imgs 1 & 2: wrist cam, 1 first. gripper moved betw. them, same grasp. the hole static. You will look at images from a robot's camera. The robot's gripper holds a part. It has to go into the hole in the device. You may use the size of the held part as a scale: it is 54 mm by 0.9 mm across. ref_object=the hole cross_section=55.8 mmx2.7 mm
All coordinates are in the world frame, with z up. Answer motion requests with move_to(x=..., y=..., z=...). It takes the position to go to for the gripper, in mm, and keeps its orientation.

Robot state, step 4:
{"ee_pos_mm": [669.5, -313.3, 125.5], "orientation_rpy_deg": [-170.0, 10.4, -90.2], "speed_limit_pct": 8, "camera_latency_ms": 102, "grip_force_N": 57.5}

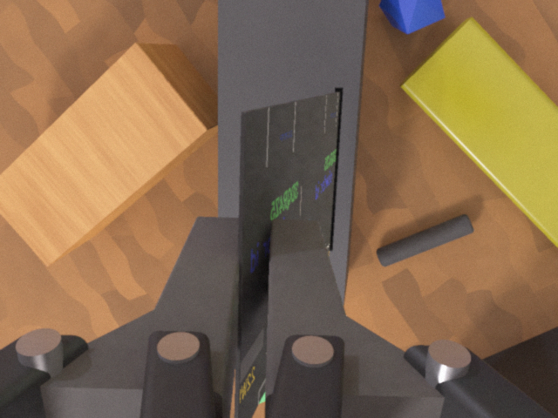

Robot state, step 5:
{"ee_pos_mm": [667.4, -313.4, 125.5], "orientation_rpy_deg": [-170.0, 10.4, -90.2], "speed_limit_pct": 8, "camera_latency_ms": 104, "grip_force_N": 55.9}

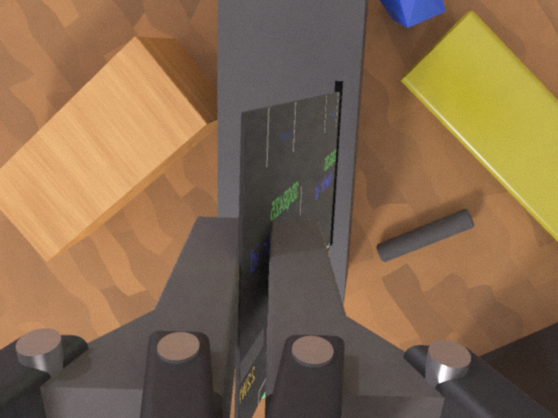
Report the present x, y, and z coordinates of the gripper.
[667.4, -313.4, 125.5]

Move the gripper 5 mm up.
move_to(x=667.4, y=-313.4, z=130.5)

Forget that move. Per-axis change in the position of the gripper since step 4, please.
[-2.1, -0.1, 0.0]
